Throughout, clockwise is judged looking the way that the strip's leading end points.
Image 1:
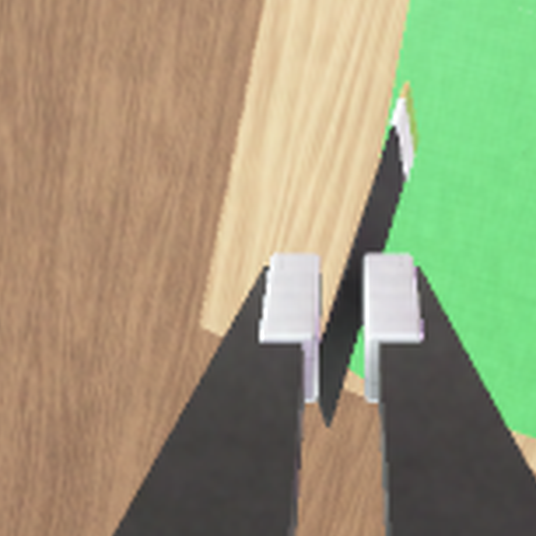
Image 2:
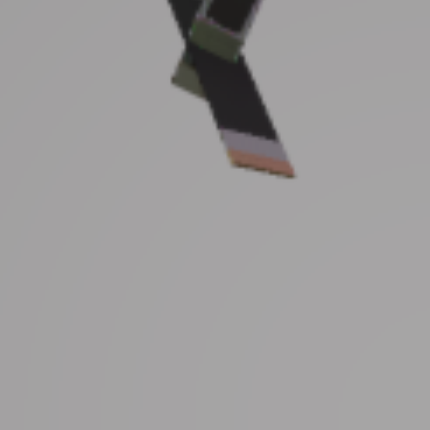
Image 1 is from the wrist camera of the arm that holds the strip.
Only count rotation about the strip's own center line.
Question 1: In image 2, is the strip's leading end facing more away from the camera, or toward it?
Toward
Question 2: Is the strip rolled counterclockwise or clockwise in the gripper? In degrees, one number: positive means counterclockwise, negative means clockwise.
+9
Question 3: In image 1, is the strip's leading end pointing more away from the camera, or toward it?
Away
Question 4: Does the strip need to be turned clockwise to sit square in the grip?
Yes
